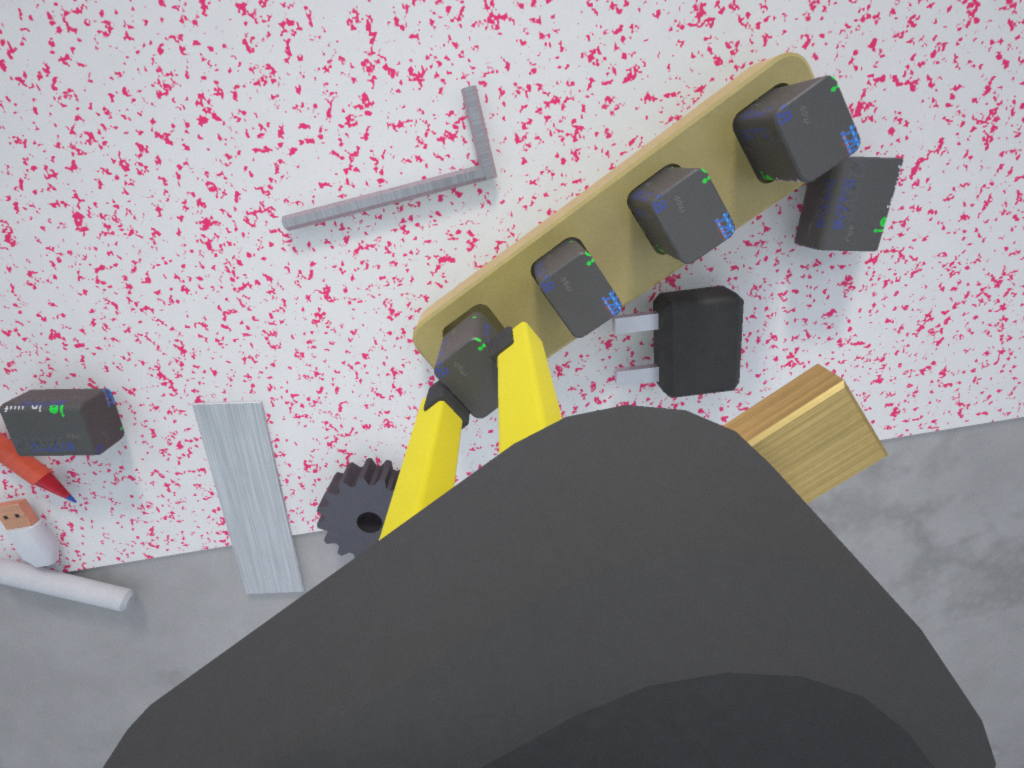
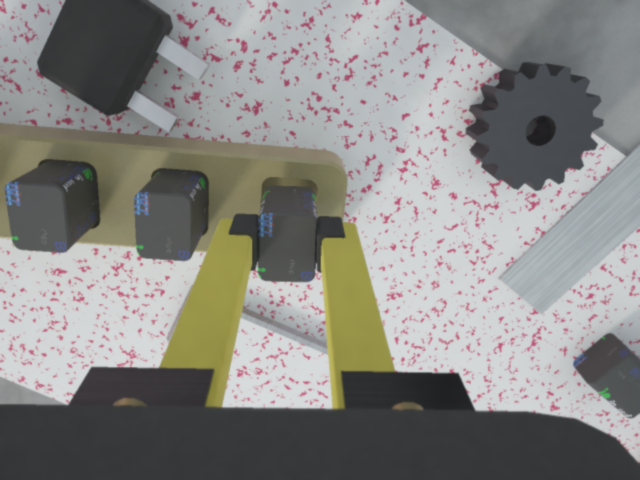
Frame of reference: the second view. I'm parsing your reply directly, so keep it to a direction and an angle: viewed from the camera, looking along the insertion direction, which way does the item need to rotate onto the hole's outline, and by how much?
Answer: clockwise 3°
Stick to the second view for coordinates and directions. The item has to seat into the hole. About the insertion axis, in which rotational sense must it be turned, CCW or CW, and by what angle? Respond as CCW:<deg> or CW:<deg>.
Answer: CW:3
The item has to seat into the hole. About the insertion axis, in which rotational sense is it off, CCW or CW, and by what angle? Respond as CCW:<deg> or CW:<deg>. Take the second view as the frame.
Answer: CCW:3
